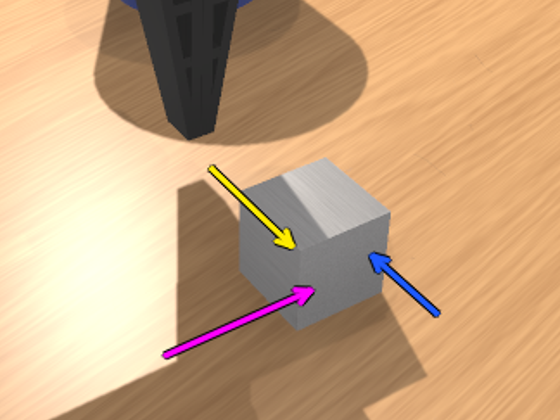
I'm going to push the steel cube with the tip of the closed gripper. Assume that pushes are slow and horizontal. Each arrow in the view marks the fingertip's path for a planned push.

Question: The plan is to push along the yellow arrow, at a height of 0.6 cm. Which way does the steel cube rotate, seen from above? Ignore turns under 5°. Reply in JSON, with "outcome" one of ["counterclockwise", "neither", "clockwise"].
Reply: {"outcome": "neither"}
